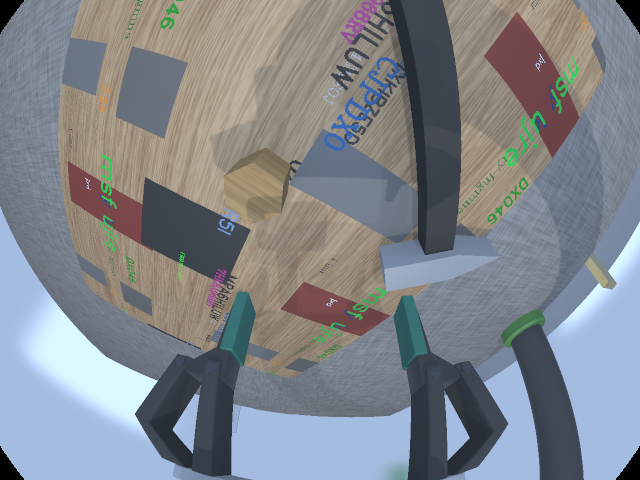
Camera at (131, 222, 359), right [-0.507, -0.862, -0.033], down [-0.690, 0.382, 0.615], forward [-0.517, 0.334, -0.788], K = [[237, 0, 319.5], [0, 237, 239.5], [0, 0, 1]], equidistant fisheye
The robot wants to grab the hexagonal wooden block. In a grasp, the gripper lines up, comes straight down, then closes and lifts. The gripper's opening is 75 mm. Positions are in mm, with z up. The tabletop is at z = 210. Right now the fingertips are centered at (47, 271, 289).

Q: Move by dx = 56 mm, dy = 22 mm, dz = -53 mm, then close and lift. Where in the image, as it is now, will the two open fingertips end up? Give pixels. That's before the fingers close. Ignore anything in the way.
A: (196, 193) and (310, 190)

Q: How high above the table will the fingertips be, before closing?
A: 25 mm

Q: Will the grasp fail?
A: No.

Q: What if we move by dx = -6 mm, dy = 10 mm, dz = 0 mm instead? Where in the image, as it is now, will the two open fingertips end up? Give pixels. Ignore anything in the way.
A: (247, 313) and (383, 317)

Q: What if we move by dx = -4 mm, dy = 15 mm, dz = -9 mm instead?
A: (241, 301) and (371, 306)

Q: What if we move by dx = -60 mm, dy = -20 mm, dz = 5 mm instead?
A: (340, 351) and (447, 344)

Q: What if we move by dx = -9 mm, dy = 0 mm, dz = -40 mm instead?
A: (276, 262) and (389, 264)

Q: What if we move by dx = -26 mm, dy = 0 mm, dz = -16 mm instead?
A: (286, 306) and (403, 306)

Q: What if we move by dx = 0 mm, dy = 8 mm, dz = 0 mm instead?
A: (242, 306) and (383, 311)

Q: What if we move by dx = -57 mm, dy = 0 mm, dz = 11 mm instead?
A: (310, 363) and (421, 359)
